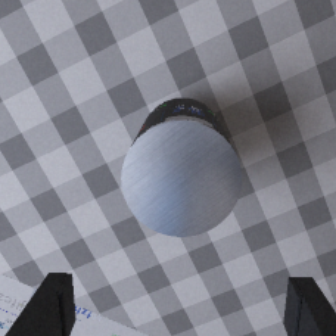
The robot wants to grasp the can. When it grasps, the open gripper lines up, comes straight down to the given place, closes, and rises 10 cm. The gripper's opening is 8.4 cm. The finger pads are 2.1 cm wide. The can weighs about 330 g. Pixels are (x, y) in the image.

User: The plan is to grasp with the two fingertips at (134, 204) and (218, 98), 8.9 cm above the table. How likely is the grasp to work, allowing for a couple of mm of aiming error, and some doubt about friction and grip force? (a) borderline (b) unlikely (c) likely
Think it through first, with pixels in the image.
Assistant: Way in: clear.
The fingers overlap it by 3.3 cm from their tips.
Width at the pads: 6.5 cm
Once gripped, the pads press on it head-on.
Weight: about 330 g
Center of mass: (181, 156), 0.9 cm horizontally from the middle of where it's gripped
The pads can hold that.
Answer: c
